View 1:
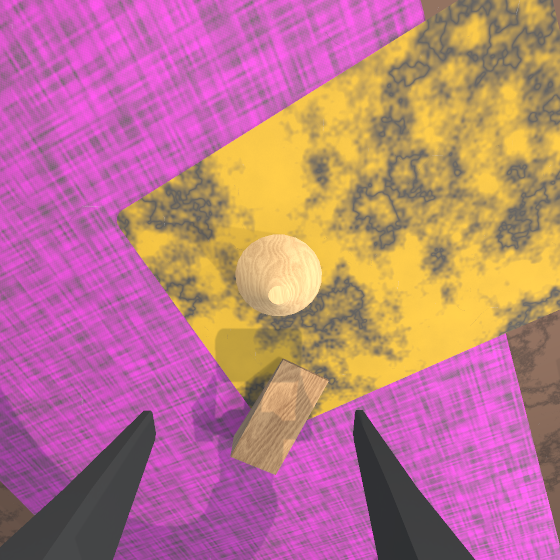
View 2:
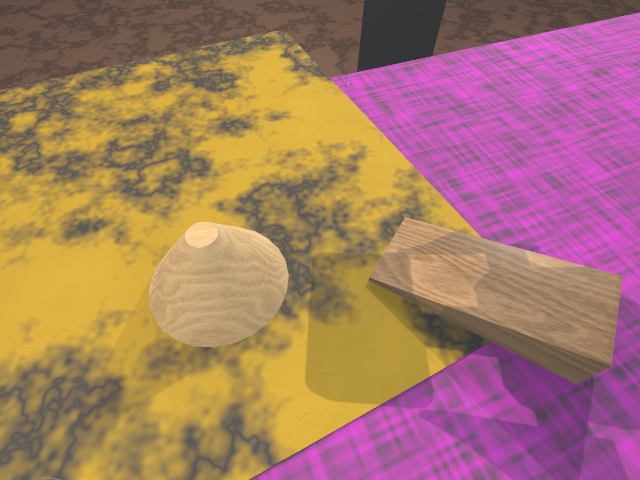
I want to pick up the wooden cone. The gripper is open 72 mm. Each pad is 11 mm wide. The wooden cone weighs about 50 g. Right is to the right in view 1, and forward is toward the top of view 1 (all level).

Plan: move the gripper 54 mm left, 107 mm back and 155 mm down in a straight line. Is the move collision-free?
Yes.
